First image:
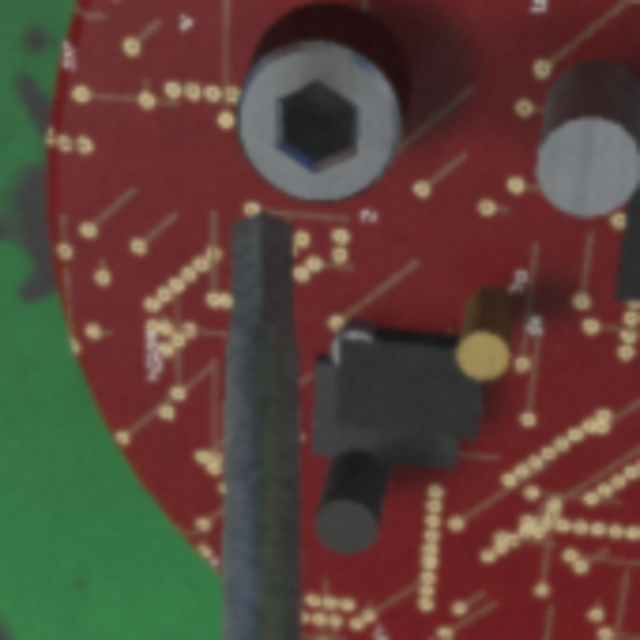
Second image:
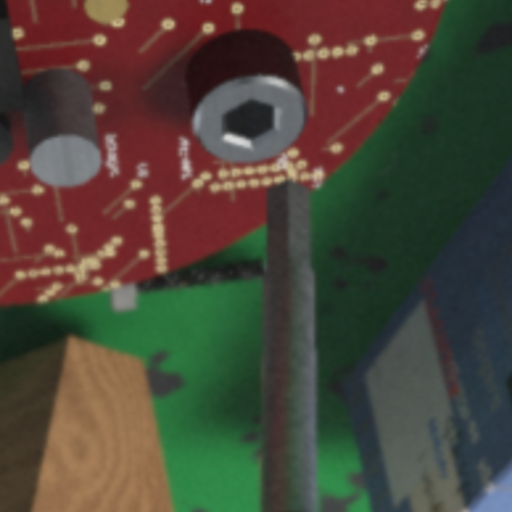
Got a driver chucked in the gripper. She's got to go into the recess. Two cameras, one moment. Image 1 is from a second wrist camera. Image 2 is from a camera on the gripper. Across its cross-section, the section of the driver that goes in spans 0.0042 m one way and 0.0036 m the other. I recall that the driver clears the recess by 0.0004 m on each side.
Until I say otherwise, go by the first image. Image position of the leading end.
x=262, y=236

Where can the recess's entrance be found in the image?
x=316, y=127

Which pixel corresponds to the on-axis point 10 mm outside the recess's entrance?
x=291, y=208

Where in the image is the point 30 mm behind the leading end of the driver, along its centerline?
x=262, y=619

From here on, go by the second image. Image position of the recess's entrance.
x=251, y=123

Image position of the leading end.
x=288, y=196

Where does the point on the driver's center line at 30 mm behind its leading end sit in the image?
x=288, y=462

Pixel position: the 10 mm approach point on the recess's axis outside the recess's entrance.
x=269, y=211

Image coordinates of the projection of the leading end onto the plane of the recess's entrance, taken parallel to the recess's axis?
x=269, y=106

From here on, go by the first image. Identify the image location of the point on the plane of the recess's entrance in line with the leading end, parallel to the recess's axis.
x=289, y=153

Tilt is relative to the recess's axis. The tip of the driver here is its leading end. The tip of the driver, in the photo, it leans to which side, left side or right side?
left

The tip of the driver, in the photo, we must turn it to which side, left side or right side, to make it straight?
right

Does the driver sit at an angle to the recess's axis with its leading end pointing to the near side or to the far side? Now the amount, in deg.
Near side, 6.6 degrees

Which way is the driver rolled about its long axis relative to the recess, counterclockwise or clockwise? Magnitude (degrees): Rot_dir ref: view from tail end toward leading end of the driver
0.0 degrees

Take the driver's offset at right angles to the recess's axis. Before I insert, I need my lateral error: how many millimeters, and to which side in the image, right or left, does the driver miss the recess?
1.1 mm, left

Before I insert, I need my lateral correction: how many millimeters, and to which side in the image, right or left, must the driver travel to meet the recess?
1.1 mm, right

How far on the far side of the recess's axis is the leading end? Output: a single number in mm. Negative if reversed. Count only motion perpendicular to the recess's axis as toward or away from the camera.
2.2

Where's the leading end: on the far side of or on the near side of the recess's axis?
Far side

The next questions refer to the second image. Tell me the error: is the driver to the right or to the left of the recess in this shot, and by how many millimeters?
To the right, 1.9 millimeters

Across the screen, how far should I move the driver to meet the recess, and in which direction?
1.9 mm to the left
